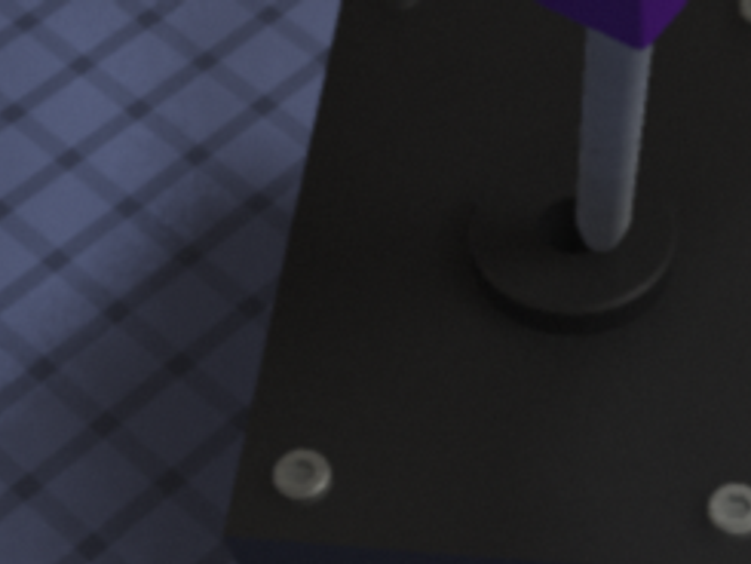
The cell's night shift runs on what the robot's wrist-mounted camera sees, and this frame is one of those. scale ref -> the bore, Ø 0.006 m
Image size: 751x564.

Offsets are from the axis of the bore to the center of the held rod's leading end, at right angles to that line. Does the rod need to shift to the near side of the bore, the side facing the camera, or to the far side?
far
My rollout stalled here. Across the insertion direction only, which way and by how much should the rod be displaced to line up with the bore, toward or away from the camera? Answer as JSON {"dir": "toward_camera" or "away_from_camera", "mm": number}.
{"dir": "away_from_camera", "mm": 1.5}
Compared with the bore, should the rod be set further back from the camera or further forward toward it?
Further back
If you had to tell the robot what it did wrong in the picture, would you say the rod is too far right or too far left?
I'd say it's too far right.
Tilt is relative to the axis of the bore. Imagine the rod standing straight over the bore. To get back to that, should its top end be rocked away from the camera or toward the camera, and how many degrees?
Away from the camera, 10 degrees.
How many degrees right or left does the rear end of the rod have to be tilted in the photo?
2° left.
